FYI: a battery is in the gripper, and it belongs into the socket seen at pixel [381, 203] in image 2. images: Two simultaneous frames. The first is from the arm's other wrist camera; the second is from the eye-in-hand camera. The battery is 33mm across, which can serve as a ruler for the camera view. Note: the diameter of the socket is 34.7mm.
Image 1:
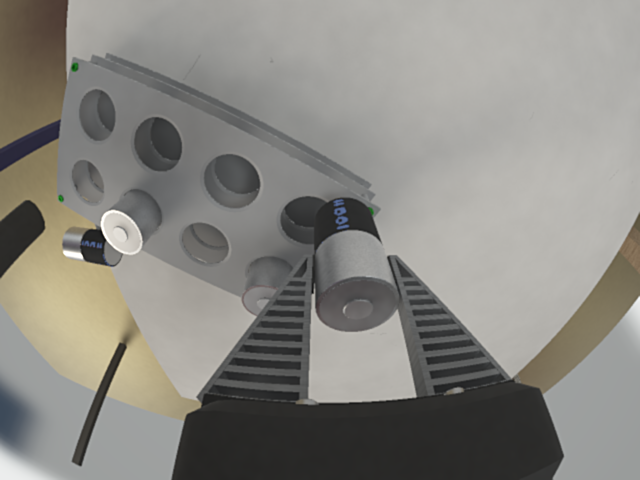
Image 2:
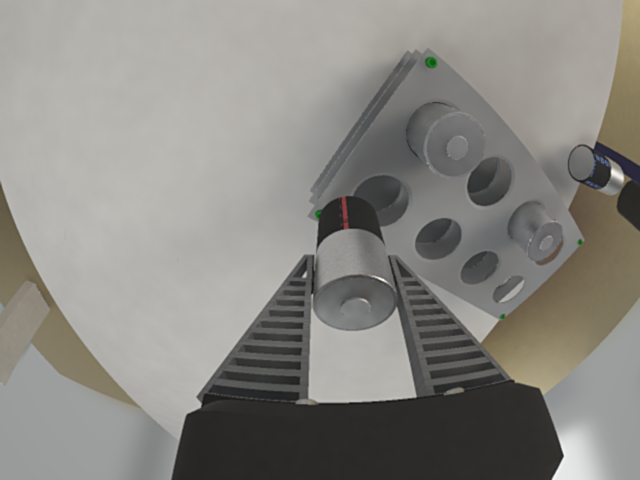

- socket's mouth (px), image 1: (308, 222)
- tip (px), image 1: (343, 223)
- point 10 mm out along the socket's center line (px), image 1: (307, 231)
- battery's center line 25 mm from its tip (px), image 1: (348, 251)
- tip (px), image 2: (348, 222)
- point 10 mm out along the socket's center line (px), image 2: (384, 211)
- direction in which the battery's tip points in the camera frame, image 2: [0.03, -0.58, 0.82]
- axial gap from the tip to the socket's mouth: 11.3 mm
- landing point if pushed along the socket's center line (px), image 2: (346, 212)
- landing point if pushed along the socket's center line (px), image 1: (342, 213)
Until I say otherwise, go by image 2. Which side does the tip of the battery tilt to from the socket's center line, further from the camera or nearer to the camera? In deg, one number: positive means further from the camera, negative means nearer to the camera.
1
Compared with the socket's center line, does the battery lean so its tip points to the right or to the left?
right
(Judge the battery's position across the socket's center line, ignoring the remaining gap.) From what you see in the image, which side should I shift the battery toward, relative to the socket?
The right
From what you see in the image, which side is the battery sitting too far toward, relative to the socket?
The left
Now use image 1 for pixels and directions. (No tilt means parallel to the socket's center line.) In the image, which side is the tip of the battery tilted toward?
Left
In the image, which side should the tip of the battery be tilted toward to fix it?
Right
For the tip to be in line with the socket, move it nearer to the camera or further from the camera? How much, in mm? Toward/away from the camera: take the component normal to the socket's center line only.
5.8 mm further
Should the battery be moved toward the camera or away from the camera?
away from the camera
